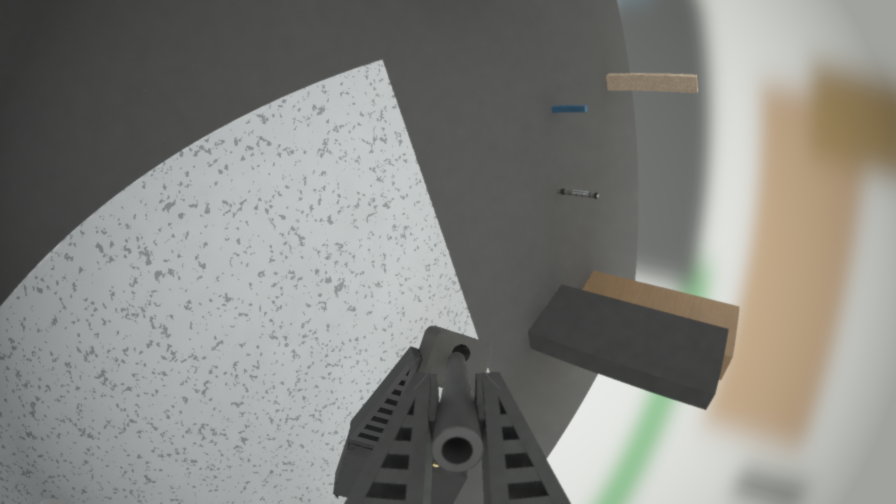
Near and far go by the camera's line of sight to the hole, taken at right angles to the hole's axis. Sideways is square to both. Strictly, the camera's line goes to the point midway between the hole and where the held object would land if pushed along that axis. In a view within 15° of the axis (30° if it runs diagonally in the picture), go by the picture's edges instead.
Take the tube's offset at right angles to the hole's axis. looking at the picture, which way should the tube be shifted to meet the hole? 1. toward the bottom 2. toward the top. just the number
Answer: 2
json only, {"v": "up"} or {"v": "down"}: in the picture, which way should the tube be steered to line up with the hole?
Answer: {"v": "up"}
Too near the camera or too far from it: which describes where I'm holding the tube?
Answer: Too near the camera.
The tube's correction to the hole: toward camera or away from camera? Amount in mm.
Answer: Away from camera, 0.9 mm.
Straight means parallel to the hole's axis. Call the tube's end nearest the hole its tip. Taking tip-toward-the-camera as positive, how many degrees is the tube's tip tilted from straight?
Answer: -16 degrees
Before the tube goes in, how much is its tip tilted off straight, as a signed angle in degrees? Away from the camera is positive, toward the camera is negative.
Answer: +16°
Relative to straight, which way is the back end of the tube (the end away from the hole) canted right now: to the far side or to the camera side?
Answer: Camera side
